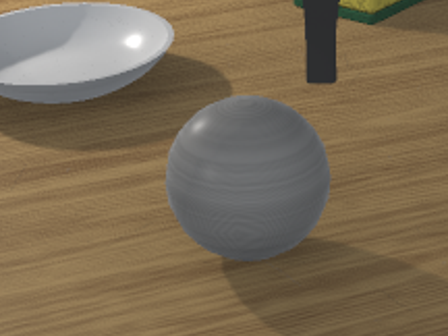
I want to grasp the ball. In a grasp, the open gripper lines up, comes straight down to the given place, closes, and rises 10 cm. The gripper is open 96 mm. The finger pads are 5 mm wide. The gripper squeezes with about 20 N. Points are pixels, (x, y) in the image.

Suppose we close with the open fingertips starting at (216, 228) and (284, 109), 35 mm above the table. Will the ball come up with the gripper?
Yes
